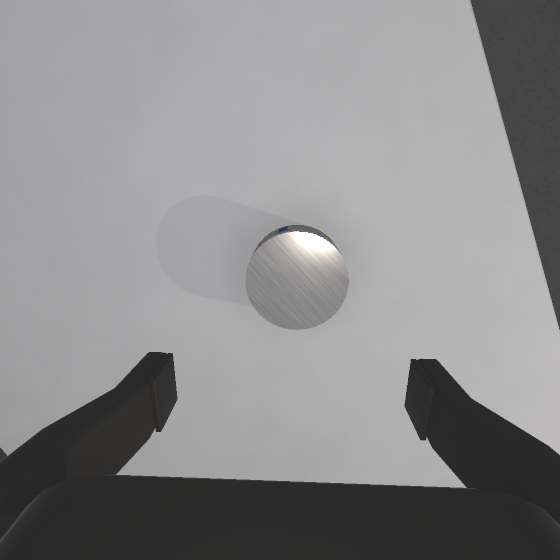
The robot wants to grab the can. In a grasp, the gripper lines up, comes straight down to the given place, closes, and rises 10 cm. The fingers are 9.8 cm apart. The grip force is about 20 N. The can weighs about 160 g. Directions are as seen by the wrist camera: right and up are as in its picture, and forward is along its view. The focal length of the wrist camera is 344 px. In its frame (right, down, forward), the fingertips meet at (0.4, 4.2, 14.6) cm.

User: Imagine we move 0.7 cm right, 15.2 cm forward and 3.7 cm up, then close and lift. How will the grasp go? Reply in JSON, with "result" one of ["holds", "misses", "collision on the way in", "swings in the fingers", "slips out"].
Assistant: {"result": "holds"}

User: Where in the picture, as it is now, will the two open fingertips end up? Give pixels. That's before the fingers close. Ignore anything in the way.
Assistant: (236, 285) and (350, 287)

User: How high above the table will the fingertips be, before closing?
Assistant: 2.2 cm

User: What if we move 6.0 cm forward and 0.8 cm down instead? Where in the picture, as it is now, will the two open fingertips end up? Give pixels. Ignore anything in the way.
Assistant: (205, 362) and (369, 366)

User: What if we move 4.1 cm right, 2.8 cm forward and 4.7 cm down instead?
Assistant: (273, 452) and (468, 459)
